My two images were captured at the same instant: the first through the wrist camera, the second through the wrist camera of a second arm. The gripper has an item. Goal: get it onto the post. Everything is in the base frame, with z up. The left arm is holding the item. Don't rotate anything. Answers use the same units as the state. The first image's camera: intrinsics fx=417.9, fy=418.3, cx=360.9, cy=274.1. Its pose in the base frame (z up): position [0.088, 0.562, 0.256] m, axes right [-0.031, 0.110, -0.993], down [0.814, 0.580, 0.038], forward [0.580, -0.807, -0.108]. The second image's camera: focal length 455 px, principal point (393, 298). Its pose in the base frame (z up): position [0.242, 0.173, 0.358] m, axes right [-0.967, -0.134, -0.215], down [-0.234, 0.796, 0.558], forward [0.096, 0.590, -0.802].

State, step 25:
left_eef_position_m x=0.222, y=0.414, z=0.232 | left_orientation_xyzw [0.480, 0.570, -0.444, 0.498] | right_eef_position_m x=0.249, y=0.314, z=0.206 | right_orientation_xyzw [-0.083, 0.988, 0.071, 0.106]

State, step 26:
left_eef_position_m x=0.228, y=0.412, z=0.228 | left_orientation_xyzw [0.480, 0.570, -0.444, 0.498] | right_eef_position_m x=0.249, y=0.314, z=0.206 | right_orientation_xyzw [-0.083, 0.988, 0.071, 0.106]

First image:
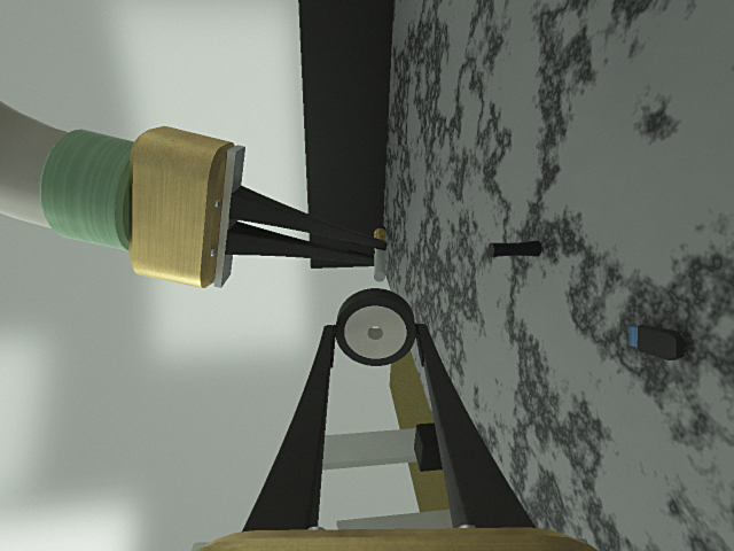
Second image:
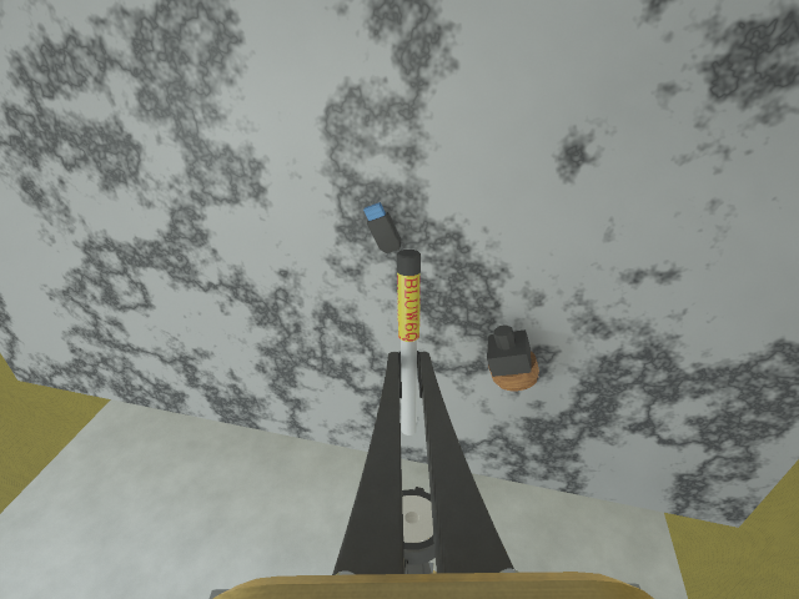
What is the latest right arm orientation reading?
[-0.083, 0.988, 0.071, 0.106]
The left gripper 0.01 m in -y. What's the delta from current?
x=0.000, y=-0.010, z=0.000
